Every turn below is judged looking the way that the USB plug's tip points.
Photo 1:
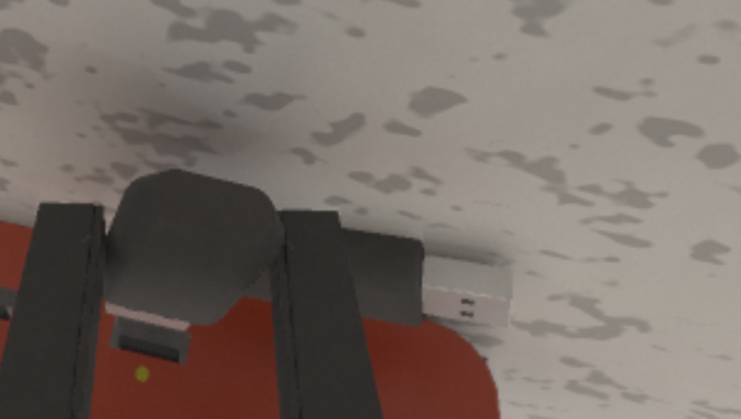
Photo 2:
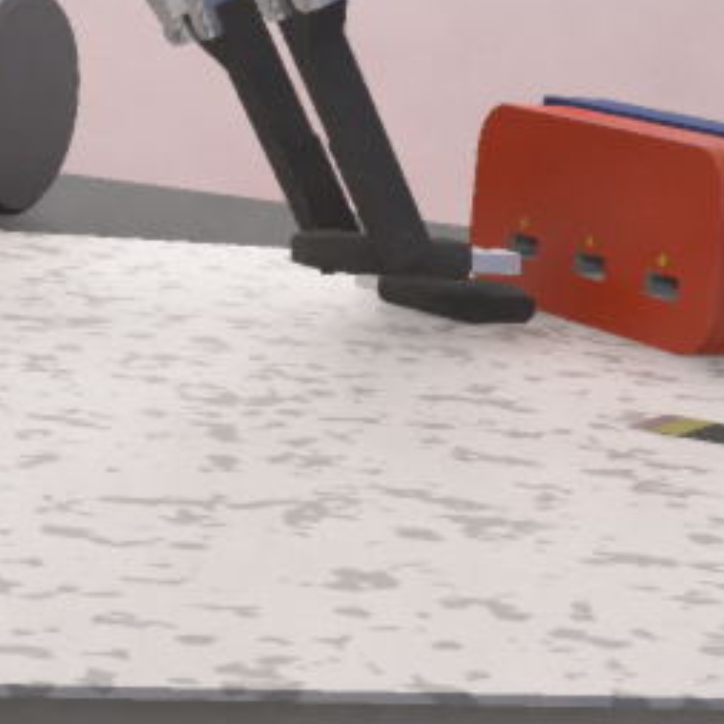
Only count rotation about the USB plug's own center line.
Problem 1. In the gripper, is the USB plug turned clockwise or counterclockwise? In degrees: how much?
Clockwise, 8.5°
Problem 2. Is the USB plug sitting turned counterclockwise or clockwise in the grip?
Clockwise
